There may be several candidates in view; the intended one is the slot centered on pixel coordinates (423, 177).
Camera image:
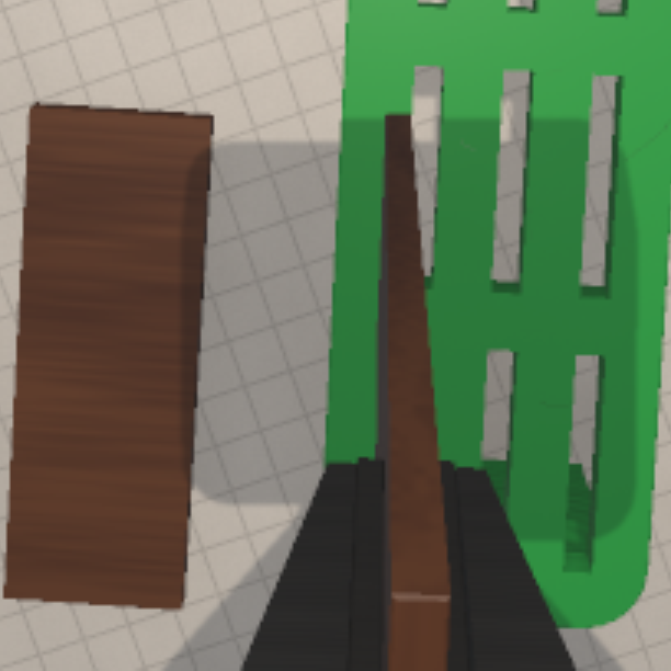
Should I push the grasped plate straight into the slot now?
No. Tilt the grasped plate's back end 3° toward the camera, pivoting on its tip. Move the grasped plate 4.7 mm right and 3.3 mm toward the camera. Then push it straight in.
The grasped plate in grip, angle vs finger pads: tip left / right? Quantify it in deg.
0°
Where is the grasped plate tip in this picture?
(393, 226)
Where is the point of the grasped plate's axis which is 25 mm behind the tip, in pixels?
(395, 314)
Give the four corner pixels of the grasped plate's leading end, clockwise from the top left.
(385, 112), (410, 113), (401, 337), (376, 336)
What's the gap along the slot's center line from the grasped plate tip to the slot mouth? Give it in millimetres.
10.0 mm
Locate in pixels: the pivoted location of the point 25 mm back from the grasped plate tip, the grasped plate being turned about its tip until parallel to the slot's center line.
(395, 303)
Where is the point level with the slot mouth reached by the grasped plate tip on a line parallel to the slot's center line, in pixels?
(392, 202)
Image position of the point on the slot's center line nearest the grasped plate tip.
(426, 200)
